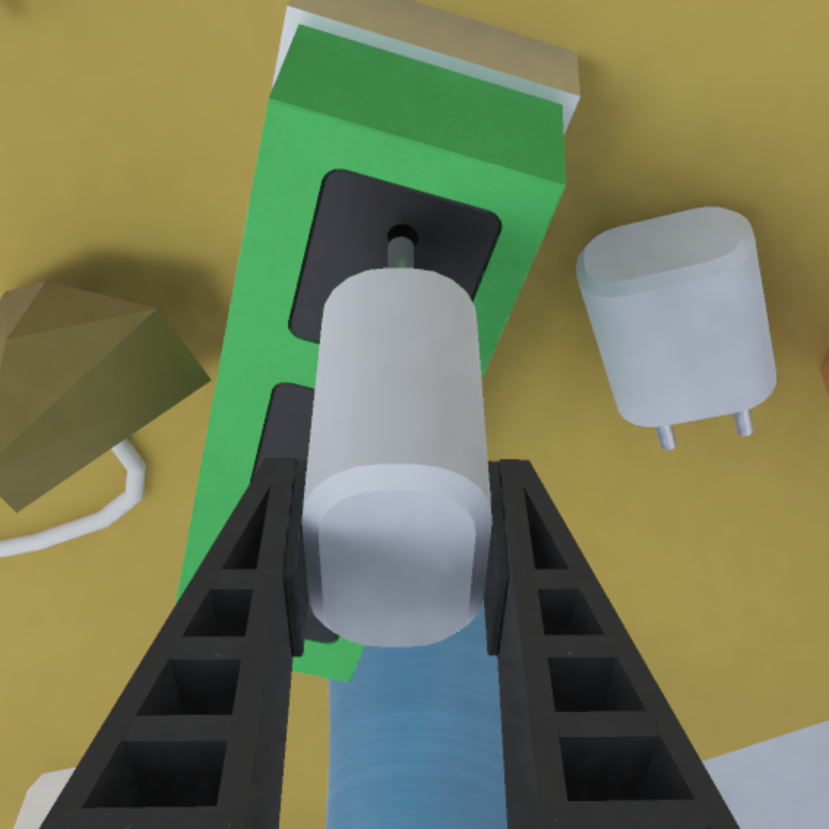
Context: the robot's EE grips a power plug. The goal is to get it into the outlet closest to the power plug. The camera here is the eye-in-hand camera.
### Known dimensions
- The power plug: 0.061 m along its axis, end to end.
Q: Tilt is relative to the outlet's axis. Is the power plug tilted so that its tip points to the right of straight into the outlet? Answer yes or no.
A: no
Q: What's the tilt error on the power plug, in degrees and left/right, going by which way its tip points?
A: 5° left
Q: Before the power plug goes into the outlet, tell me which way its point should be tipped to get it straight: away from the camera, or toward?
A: Toward
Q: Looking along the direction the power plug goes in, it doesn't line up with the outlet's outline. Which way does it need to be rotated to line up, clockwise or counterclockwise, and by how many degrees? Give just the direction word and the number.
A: clockwise 14
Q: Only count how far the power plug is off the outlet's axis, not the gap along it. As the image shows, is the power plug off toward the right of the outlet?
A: Yes
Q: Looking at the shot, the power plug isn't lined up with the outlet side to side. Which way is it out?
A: Right
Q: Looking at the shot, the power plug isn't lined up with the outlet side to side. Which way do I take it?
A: Left
